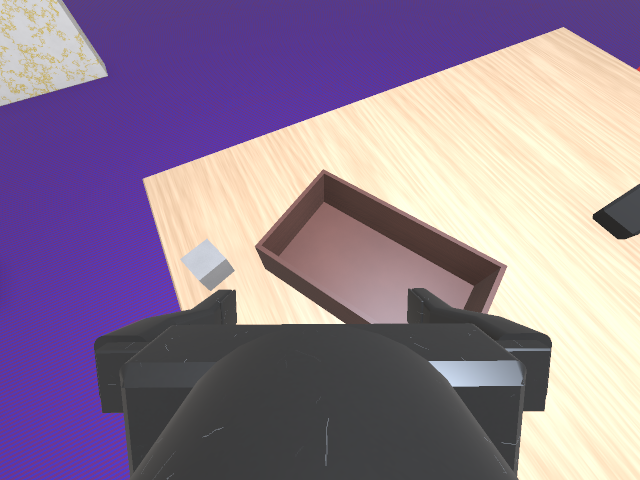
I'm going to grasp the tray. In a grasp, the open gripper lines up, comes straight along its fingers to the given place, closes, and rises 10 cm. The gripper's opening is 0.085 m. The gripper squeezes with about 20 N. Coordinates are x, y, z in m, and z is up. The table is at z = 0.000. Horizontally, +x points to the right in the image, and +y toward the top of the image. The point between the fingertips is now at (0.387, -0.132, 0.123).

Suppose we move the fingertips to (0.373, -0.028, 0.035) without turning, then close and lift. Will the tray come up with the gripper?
Yes.
